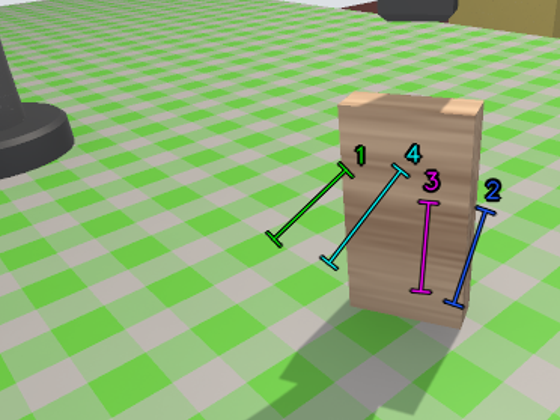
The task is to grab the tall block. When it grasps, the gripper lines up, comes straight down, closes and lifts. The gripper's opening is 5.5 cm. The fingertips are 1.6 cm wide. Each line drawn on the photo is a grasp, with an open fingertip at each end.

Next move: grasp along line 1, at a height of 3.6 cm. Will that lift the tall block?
No.
